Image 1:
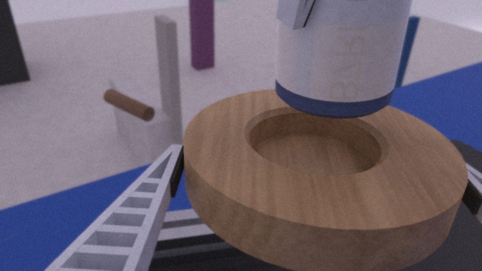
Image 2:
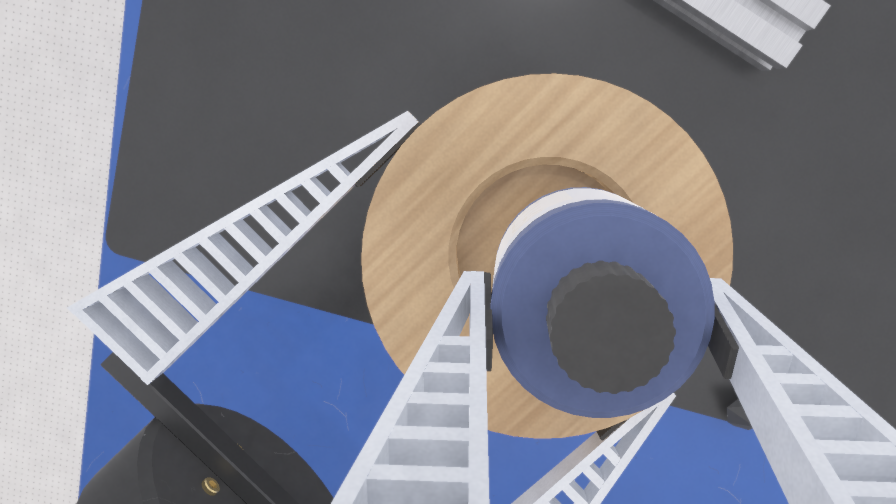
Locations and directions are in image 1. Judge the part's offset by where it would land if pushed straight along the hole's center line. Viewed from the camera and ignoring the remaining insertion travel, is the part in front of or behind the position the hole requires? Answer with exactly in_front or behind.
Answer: behind

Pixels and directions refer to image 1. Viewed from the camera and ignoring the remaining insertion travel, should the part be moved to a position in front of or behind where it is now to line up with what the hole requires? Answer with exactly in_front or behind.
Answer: in_front

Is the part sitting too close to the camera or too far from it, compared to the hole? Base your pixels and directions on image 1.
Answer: Too far

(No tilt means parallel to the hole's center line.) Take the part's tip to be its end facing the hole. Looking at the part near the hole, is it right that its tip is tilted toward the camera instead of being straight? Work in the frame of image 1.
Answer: No

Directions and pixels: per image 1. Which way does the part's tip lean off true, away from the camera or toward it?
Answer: Away

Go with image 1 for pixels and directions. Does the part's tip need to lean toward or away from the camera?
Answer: It needs to lean toward the camera.

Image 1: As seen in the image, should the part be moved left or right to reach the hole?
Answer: Left

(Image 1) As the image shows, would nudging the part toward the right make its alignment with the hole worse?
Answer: Yes

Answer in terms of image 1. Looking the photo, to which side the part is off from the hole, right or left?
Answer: Right

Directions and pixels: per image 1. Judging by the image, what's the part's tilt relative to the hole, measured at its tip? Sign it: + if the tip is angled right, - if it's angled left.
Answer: 2°
